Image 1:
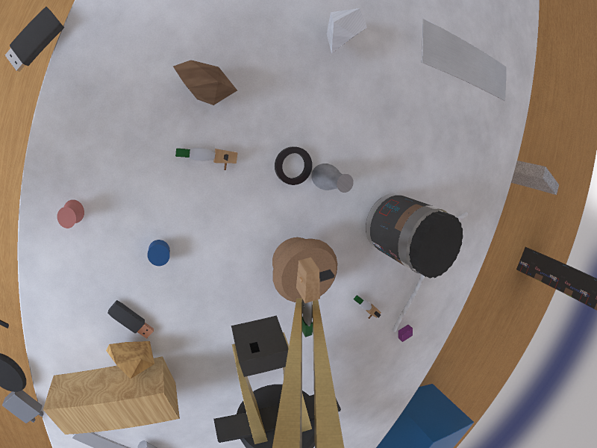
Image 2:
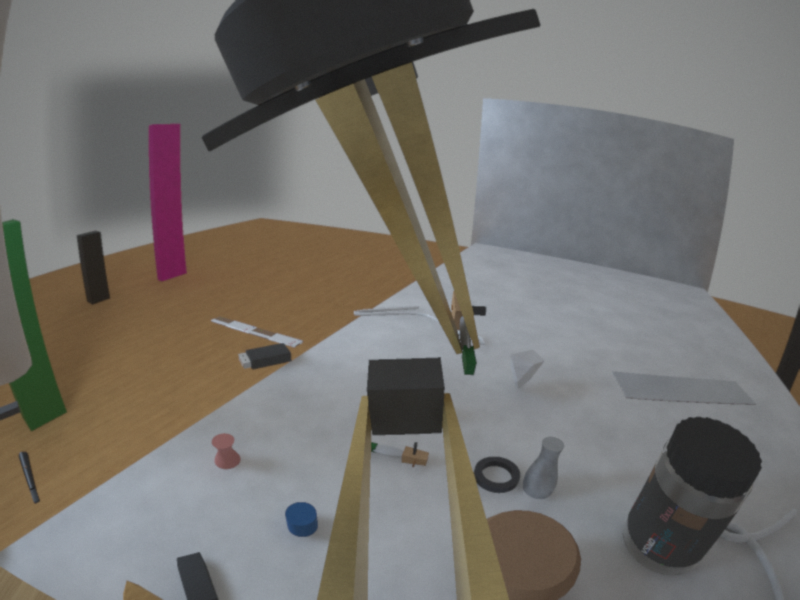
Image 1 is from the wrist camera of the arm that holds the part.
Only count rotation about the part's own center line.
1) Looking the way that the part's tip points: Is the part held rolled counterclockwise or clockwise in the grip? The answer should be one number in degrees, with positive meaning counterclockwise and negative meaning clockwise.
23
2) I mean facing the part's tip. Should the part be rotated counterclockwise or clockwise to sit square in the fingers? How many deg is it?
counterclockwise, 23°
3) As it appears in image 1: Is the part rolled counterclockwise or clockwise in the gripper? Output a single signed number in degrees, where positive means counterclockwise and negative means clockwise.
23
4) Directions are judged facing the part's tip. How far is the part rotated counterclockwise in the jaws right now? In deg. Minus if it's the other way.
-23
